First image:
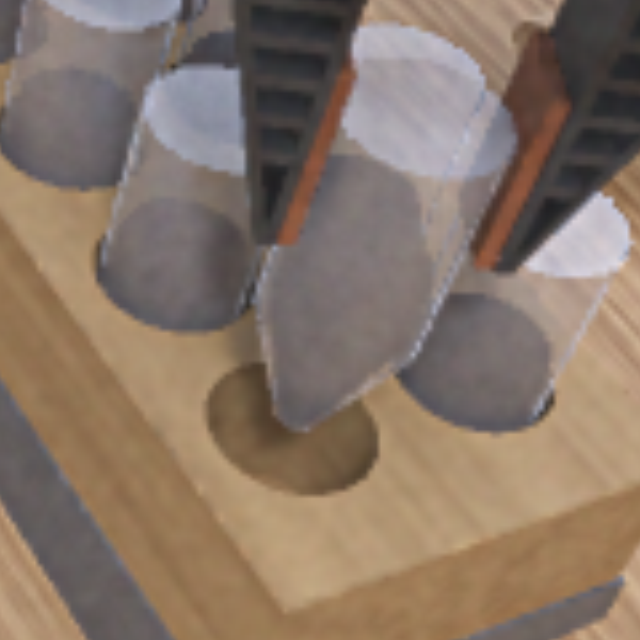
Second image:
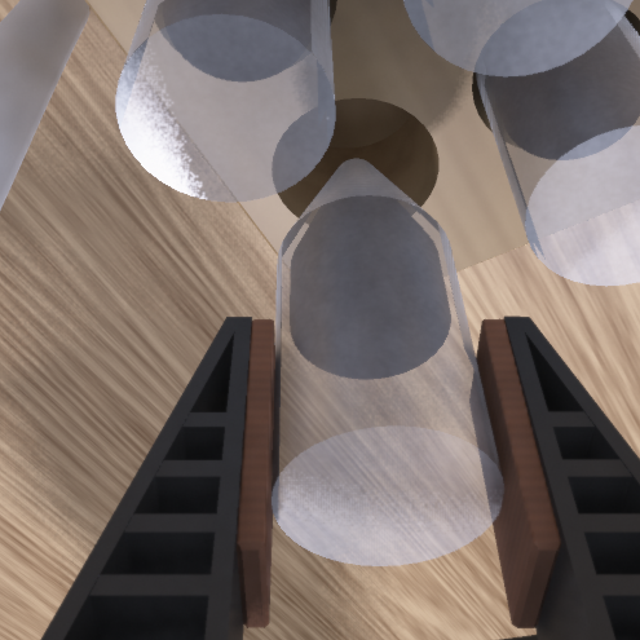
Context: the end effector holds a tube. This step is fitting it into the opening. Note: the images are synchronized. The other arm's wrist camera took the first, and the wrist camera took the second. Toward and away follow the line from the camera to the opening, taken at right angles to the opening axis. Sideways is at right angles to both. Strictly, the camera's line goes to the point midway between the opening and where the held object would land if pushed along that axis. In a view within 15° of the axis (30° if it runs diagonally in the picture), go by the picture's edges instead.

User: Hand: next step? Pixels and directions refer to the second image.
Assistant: It's lined up and straight, so slide it straight in.
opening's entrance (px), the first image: [292, 426]
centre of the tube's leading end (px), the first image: [294, 416]
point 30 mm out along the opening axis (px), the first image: [356, 272]
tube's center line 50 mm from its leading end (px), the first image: [412, 141]
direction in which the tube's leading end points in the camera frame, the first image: [-0.12, 0.65, 0.75]
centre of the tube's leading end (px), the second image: [355, 174]
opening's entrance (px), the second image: [355, 170]
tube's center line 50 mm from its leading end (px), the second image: [384, 465]
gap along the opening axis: 2 mm
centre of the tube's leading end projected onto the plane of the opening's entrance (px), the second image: [355, 167]
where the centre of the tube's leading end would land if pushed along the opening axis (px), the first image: [291, 424]
